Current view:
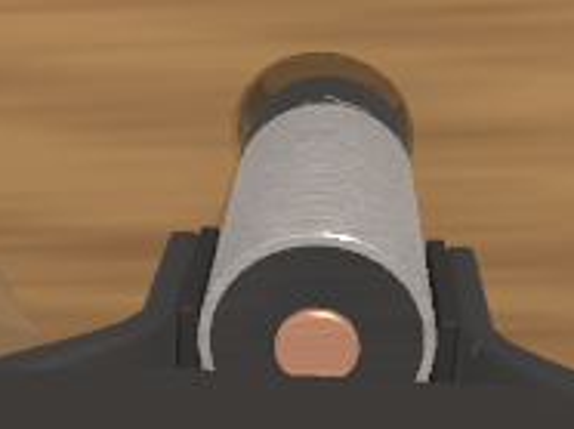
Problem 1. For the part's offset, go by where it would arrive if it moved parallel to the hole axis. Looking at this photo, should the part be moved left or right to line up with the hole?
It should be moved left.
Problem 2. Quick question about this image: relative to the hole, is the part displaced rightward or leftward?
It's displaced rightward.
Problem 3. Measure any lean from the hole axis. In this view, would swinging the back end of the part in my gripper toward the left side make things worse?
No
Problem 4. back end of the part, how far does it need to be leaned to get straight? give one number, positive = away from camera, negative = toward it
+4°
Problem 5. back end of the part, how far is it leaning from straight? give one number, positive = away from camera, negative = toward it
-4°
